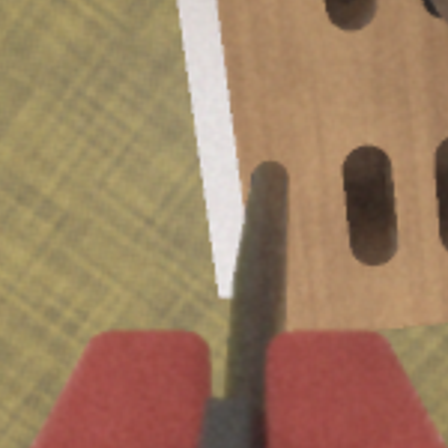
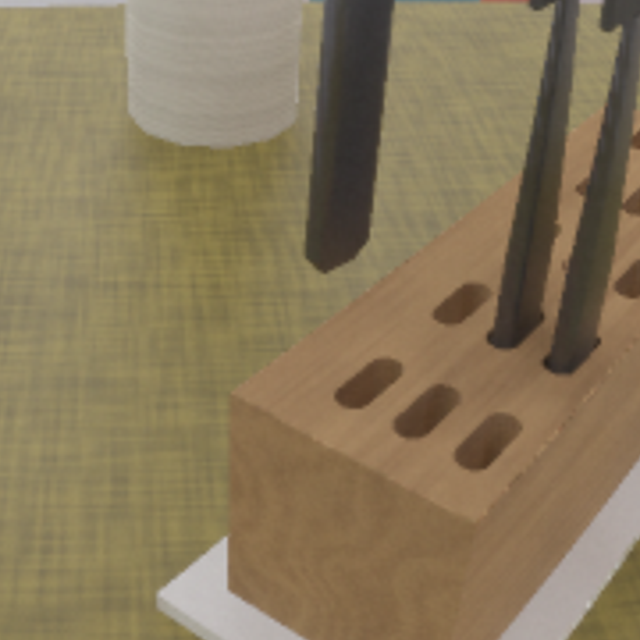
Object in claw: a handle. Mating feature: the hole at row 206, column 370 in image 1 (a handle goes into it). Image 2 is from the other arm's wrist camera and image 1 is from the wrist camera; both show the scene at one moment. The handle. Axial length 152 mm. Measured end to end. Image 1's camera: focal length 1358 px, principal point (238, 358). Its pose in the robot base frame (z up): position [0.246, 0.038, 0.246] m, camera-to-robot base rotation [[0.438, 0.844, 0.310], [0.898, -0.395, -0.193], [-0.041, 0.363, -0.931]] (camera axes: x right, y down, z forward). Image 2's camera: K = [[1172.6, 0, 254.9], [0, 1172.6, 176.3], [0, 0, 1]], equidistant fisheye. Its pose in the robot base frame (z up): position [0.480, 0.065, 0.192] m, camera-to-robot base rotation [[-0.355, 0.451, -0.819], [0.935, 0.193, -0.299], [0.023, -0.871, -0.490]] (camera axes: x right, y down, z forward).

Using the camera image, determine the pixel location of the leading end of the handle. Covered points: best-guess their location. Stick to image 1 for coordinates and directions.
(270, 215)

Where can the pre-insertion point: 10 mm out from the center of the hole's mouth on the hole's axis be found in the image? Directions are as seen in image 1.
(374, 224)

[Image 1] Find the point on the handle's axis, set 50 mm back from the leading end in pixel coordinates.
(259, 321)

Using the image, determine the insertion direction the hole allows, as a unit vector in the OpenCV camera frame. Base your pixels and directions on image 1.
[0.04, -0.36, 0.93]

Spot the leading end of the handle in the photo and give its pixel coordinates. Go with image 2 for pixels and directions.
(335, 263)

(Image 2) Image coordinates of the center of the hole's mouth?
(370, 382)

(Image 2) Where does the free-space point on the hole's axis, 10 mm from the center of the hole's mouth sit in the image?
(374, 343)

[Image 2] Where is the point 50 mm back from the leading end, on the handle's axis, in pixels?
(357, 29)

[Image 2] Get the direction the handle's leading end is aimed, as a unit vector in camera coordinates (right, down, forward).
[-0.05, 0.89, 0.46]

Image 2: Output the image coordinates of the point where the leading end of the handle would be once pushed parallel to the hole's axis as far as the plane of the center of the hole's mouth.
(329, 341)

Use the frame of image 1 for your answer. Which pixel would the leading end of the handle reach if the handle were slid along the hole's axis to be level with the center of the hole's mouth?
(273, 180)

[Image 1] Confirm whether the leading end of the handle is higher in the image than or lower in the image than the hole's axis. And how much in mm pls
higher, 3.9 mm

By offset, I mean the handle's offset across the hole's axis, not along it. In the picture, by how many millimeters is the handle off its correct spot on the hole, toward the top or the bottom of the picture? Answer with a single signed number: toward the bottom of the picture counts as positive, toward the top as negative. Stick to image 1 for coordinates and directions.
-3.9 mm

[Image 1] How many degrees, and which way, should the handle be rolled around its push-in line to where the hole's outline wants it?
7° counterclockwise.

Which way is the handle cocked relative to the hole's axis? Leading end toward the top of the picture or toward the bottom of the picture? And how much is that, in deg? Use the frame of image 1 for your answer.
down, 2 degrees

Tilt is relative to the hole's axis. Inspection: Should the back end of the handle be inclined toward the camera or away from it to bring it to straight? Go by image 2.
The back end should be inclined 2° toward the camera.

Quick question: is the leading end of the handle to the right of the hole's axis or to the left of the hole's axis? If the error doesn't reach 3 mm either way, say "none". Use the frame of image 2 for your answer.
left

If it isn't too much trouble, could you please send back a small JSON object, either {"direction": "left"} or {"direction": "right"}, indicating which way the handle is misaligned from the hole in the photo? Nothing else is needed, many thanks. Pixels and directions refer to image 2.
{"direction": "left"}
